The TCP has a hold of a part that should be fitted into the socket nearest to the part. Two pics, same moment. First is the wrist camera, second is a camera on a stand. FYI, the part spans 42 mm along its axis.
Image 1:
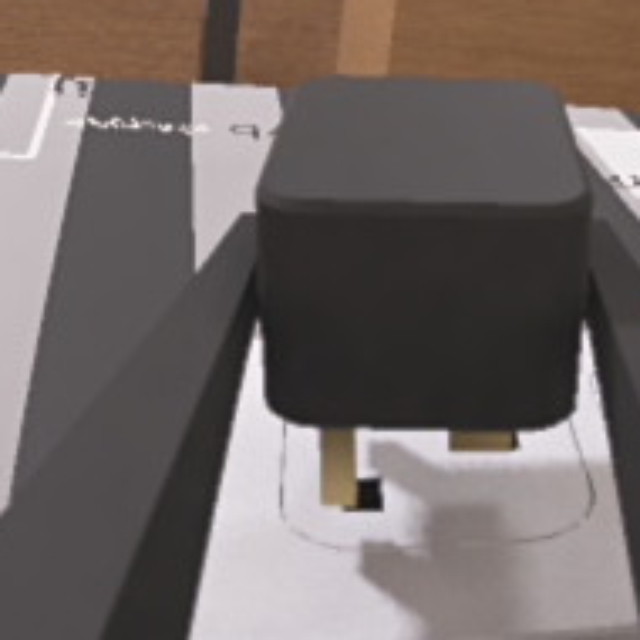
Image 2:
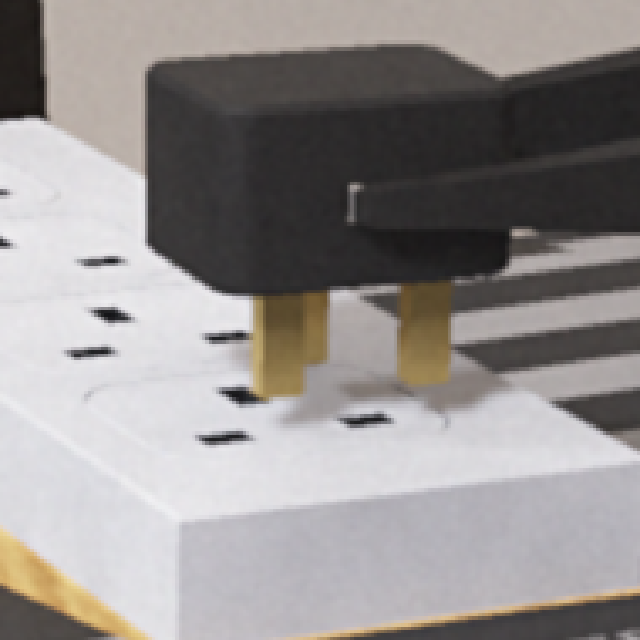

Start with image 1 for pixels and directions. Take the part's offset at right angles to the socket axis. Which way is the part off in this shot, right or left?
It's off to the left.
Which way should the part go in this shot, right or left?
It should go right.
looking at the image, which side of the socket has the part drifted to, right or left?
left
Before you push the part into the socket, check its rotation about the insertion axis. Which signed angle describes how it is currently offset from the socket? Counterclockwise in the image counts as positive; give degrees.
-4°
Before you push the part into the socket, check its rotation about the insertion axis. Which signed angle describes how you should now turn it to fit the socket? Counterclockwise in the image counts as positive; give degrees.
+4°
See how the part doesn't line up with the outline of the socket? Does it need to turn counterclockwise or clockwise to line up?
counterclockwise
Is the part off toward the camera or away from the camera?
toward the camera
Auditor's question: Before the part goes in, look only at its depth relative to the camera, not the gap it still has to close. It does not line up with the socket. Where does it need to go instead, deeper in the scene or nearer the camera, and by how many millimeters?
Deeper in the scene, 8.2 mm
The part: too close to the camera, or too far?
Too close
